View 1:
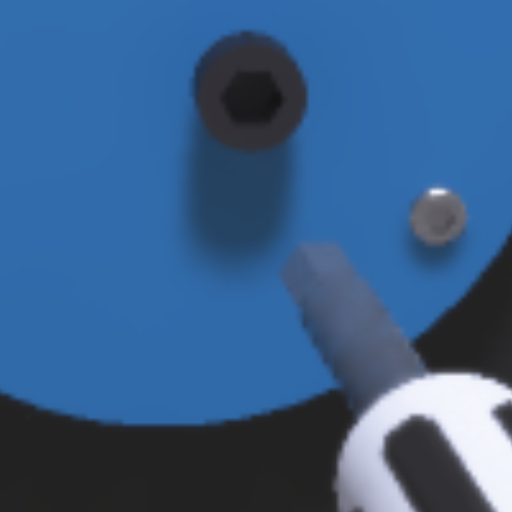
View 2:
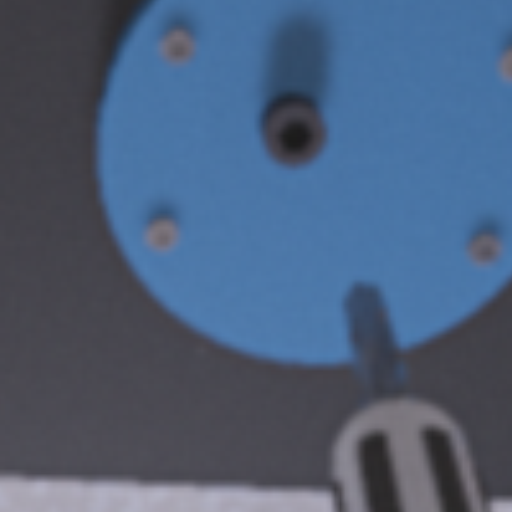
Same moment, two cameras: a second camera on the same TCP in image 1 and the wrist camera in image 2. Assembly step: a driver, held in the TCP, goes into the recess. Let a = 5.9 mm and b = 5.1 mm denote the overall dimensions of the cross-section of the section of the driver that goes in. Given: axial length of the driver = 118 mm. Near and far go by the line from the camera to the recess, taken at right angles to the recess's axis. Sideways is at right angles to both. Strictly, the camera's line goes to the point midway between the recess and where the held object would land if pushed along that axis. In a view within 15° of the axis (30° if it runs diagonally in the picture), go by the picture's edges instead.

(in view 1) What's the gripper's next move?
Tilt the driver's back end 4° to the left, pivoting on its tip. Turn it 3° clockwise, as seen from its back end. Shift the driver 1.2 mm to the right. Then slide it straight in.
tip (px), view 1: (315, 272)
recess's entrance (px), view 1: (252, 98)
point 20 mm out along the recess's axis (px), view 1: (271, 139)
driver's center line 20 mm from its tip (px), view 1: (363, 349)
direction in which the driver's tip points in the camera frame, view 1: [-0.07, -0.29, 0.95]
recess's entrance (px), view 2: (295, 136)
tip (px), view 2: (363, 299)
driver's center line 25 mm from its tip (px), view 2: (380, 375)
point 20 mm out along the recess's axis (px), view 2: (309, 176)
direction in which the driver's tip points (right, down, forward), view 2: [0.07, -0.44, 0.89]
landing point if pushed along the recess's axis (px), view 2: (302, 135)
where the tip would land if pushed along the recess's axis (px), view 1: (239, 101)
